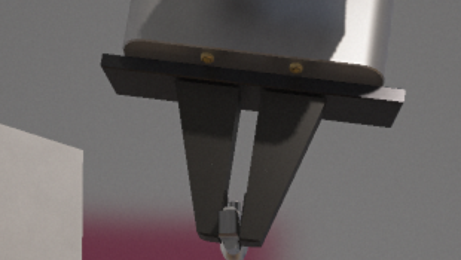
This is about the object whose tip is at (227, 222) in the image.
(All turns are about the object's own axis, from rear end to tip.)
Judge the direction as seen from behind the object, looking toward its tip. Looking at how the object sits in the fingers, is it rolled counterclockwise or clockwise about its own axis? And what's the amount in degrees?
Clockwise, 9°

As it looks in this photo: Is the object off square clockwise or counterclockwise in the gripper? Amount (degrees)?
Counterclockwise, 9°

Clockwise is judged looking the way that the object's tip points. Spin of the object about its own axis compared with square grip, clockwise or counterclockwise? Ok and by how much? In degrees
Clockwise, 9°
